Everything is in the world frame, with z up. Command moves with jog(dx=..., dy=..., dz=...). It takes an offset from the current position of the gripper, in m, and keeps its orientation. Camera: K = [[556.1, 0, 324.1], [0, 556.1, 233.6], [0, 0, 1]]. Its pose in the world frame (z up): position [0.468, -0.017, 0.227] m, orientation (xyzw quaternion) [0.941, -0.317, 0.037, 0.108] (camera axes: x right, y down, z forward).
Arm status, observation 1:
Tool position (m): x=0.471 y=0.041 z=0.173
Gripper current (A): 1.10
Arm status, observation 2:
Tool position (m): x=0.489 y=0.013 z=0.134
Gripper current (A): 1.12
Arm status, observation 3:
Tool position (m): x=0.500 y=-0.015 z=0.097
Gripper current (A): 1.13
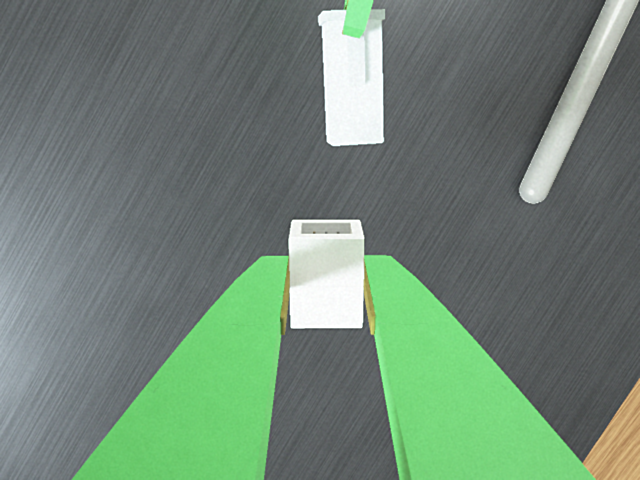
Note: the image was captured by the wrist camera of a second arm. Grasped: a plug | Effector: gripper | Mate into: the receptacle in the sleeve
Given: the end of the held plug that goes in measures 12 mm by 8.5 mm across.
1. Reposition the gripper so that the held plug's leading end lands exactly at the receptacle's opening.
jog(dx=-0.017, dy=-0.013, dz=-0.003)

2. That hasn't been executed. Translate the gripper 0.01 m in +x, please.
jog(dx=0.010, dy=0.000, dz=0.000)
